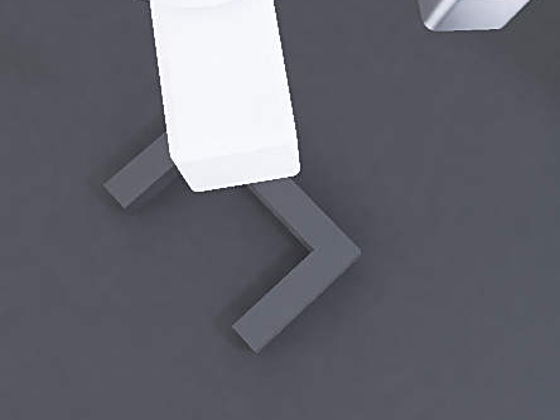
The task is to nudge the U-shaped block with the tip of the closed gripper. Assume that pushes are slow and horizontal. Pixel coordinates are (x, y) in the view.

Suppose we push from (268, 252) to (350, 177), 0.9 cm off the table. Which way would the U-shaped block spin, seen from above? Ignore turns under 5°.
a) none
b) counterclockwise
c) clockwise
b
